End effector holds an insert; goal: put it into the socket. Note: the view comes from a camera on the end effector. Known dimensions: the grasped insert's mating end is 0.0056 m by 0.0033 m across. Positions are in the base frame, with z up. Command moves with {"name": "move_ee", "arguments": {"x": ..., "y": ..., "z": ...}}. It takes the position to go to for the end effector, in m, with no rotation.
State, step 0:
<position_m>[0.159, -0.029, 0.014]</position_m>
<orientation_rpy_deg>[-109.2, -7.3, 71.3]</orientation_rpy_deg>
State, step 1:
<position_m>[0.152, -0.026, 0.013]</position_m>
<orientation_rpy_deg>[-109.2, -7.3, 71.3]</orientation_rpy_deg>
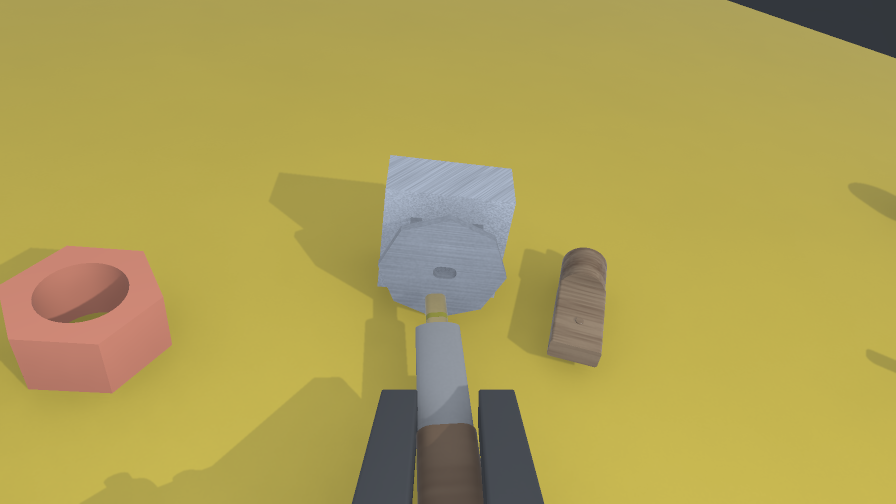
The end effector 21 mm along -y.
{"name": "move_ee", "arguments": {"x": 0.152, "y": -0.047, "z": 0.013}}
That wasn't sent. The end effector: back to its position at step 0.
{"name": "move_ee", "arguments": {"x": 0.159, "y": -0.029, "z": 0.014}}
